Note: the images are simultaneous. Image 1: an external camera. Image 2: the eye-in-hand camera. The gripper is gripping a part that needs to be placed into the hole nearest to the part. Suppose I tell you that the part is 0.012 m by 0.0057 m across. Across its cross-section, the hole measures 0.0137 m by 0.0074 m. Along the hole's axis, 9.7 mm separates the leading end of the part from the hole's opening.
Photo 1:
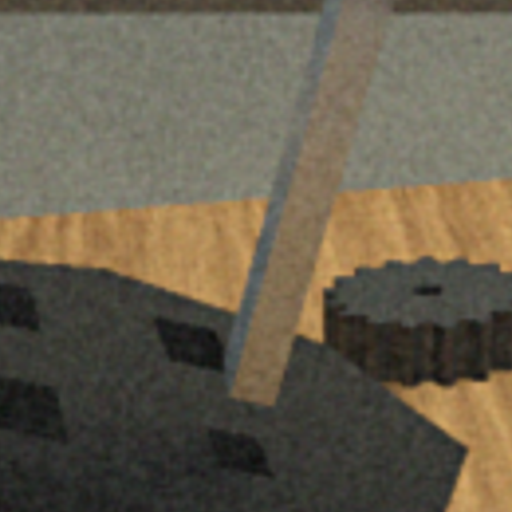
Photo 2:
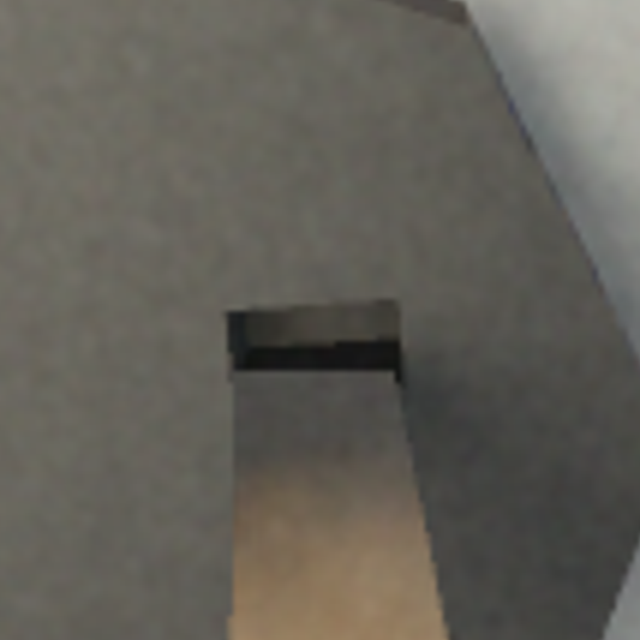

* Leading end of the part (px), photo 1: (248, 382)
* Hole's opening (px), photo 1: (239, 452)
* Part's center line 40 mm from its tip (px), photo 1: (334, 84)
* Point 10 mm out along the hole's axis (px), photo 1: (262, 383)
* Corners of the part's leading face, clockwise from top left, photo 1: (224, 359), (266, 367), (273, 406), (229, 397)
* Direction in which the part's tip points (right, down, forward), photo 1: [-0.18, 0.85, 0.49]
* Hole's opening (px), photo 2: (315, 350)
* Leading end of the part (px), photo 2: (313, 405)
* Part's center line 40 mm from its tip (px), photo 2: (332, 614)
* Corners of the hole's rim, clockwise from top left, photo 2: (224, 311), (398, 298), (405, 389), (233, 401)
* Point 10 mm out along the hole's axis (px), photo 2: (310, 382)
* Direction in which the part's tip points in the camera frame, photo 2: [0.00, -0.33, 0.94]
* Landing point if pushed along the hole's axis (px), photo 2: (318, 373)
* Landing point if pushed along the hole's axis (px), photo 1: (226, 449)
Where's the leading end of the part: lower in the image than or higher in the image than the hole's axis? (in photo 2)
Lower
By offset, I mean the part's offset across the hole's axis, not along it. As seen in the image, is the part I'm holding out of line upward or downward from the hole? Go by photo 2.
downward
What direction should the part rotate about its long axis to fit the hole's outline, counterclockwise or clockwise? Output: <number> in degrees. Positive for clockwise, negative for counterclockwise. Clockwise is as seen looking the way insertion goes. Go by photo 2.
-5.2
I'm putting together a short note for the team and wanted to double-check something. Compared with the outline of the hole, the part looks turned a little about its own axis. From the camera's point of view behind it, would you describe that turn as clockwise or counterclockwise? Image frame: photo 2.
Clockwise
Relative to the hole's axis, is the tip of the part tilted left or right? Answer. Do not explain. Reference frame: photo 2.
Left
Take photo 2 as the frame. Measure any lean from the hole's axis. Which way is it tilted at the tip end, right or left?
left
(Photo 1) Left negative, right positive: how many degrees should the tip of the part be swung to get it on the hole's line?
-2.0°
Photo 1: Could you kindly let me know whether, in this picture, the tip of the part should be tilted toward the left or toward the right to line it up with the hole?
The tip should be tilted toward the left.
